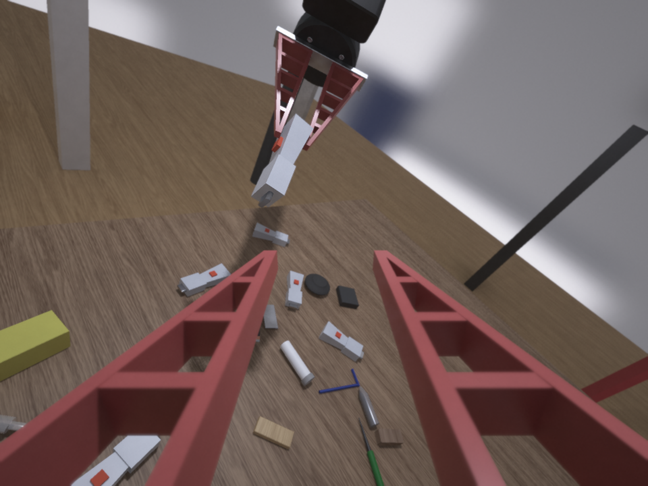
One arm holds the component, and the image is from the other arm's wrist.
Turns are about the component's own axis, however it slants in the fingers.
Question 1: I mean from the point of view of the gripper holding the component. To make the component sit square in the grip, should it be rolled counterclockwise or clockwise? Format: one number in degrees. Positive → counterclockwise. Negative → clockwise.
-17.2
